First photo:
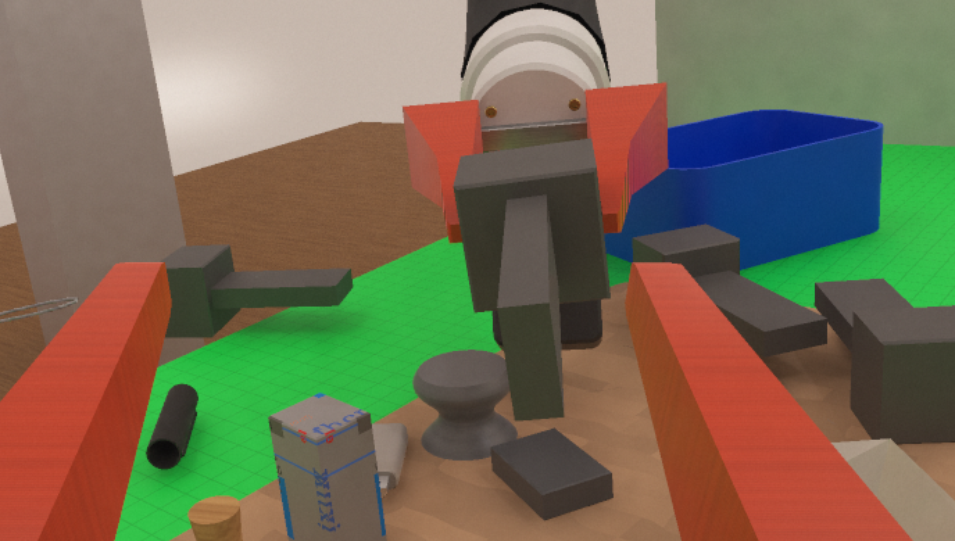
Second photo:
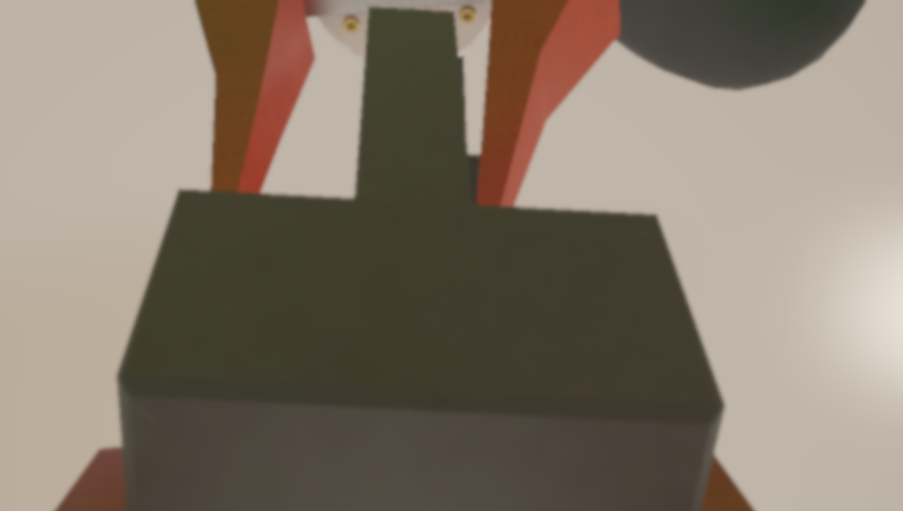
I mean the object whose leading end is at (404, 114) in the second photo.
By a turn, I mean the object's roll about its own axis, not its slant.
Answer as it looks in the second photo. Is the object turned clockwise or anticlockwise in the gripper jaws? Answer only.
Clockwise
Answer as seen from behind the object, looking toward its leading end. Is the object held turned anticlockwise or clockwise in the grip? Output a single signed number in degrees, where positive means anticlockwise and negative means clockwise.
-3
